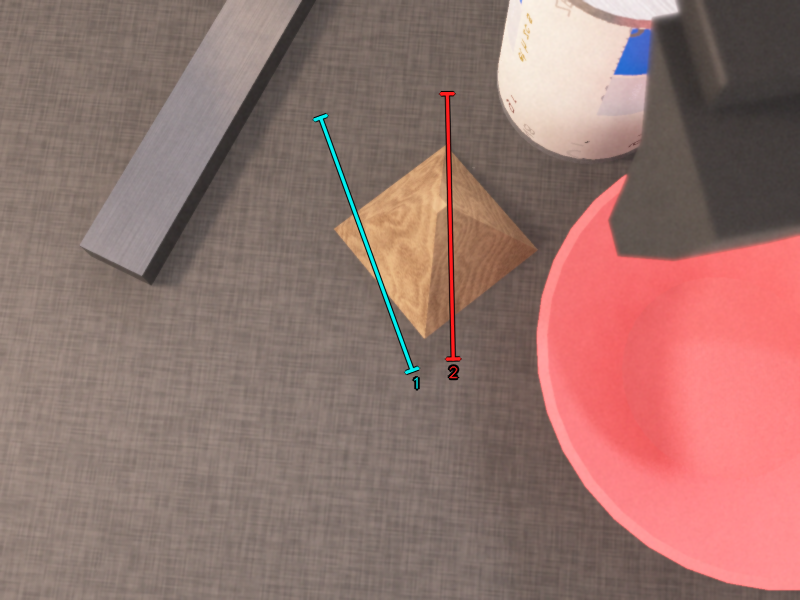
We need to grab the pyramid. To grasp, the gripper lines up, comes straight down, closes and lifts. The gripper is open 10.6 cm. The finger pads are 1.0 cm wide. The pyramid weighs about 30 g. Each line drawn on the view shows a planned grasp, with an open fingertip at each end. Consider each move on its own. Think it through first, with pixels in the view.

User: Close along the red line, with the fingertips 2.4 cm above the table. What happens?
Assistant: Open fingertips: (447, 93) and (453, 358)
Way in: clear.
The fingers overlap it by 1.7 cm from their tips.
They meet a corner or a slope.
That's too steep for friction to hold.
Answer: It slips out of the fingers as they lift.

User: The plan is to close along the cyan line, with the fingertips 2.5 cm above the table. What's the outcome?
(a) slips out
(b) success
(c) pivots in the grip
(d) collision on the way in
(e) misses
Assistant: Open fingertips: (320, 117) and (412, 370)
Way in: clear.
Between the pads: nothing. They close 0.8 cm to the side of it.
Answer: e
